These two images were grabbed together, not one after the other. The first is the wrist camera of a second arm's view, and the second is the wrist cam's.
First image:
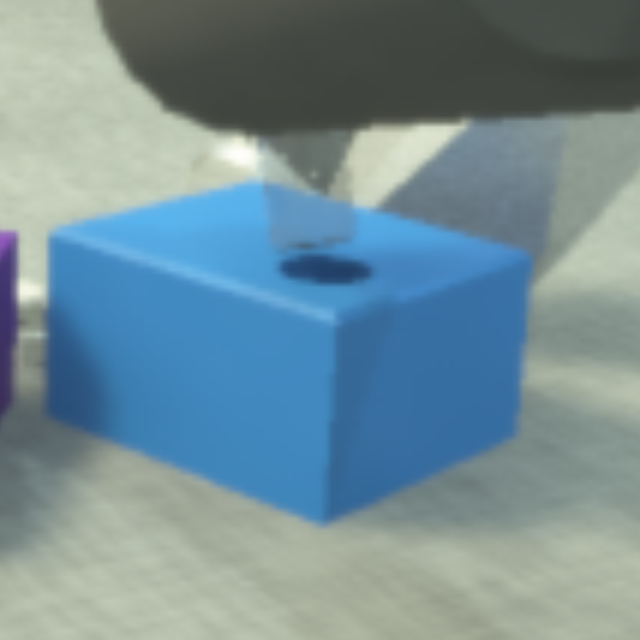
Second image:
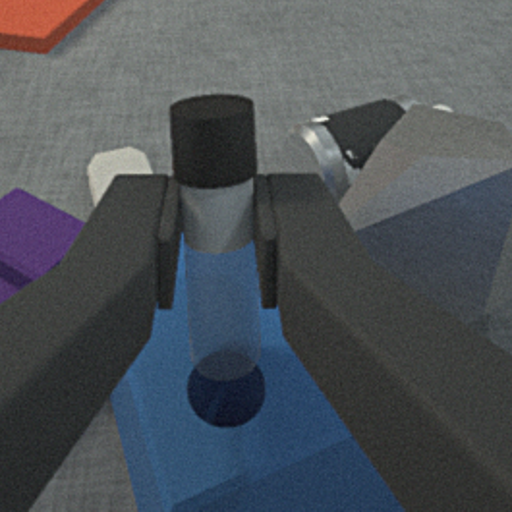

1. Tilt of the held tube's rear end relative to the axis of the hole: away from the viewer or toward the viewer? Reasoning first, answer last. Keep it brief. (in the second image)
If it were straight, the held tube would be seen about 39° from end-on
It's seen about 56° from end-on
Its rear end leans 56 - 39 = 17° away from the viewer, so its lower end points toward the viewer
Answer: away
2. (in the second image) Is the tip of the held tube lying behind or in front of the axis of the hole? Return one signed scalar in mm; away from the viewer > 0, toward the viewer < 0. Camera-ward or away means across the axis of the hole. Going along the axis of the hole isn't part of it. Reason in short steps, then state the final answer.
The second image: lower end at (226, 357), hole at (226, 387)
The first image: lower end at (315, 244), hole at (324, 269)
Let g be the gap along the axis, d the offset away from the second image's camera, and s the offset to the right in the second image
s ≈ -0.1 mm
In the second image it looks 3.9 mm out along the axis: 0.61 g + 0.79 d = 3.9
In the first image it looks 3.2 mm out along the axis: 0.96 g + 0.26 d + 0.14 s = 3.2
Solving: g = 2.5 mm, d = 3.0 mm
Answer: 3.0
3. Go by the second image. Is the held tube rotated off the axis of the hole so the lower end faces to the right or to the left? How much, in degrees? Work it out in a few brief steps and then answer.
Lower end at (226, 357)
30 mm back along its center line: (215, 173)
If it were straight, that would be at (227, 202)
The difference has a component of 13.3 px to the left
At about 6.49 px/mm, that's 13.3 / 6.49 = 2.0 mm
Its rear end leans asin(2.0 / 30) = 4° that way, so its lower end points to the right
Answer: right, 4°
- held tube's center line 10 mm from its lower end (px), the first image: (304, 169)
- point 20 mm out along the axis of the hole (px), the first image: (334, 121)
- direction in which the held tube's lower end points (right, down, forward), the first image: [0.13, 0.99, 0.02]
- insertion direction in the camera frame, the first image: [-0.06, 0.97, 0.23]
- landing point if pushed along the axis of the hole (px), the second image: (226, 369)
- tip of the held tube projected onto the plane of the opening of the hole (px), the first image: (313, 263)
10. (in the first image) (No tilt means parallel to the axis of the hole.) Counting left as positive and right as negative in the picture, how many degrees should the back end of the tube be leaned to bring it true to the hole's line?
-11°
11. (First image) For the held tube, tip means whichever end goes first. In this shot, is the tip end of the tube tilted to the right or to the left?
It's tilted to the right.
